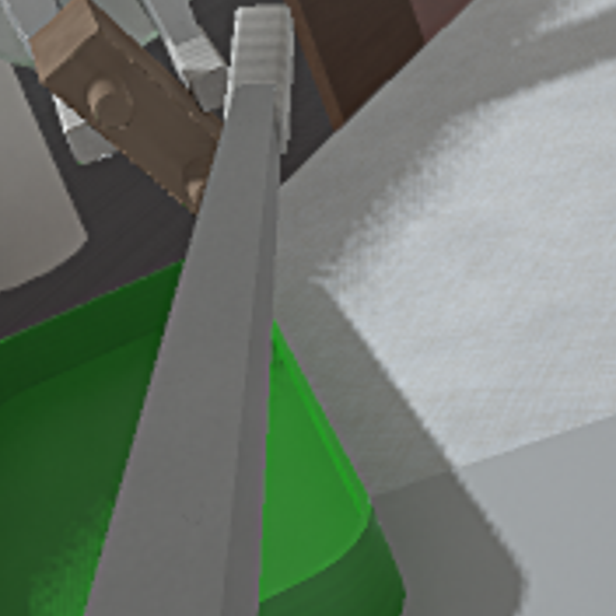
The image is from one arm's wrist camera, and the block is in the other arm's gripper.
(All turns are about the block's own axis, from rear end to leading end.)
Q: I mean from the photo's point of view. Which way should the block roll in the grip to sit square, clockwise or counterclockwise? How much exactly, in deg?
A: 23 deg clockwise
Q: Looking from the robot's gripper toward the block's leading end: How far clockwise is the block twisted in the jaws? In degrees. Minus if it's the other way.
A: +23
